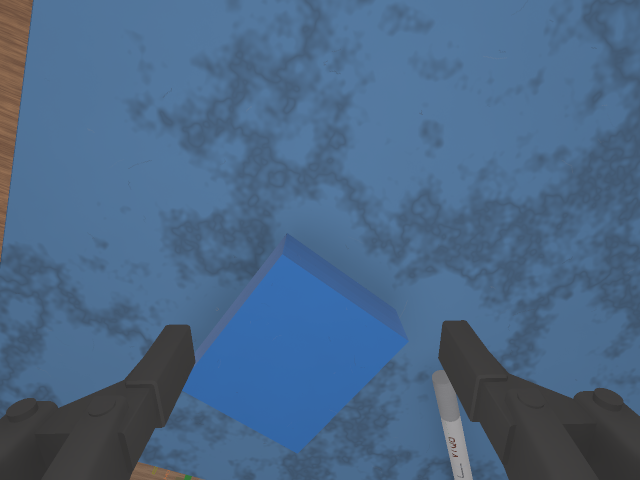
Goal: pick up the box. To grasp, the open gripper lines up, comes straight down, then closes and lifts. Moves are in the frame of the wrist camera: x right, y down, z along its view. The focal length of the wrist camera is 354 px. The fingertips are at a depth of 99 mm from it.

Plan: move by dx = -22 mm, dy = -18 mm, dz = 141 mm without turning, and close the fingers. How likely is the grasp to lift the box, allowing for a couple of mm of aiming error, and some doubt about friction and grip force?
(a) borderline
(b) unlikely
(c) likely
b

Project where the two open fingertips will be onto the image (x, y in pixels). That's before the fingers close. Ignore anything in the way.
[234, 255] and [336, 254]

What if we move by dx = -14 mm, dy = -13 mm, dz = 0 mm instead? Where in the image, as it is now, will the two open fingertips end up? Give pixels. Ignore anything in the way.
[144, 298] and [391, 294]

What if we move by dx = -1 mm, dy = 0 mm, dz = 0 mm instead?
[190, 343] and [436, 340]

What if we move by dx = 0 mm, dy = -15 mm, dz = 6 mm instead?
[200, 288] and [432, 285]
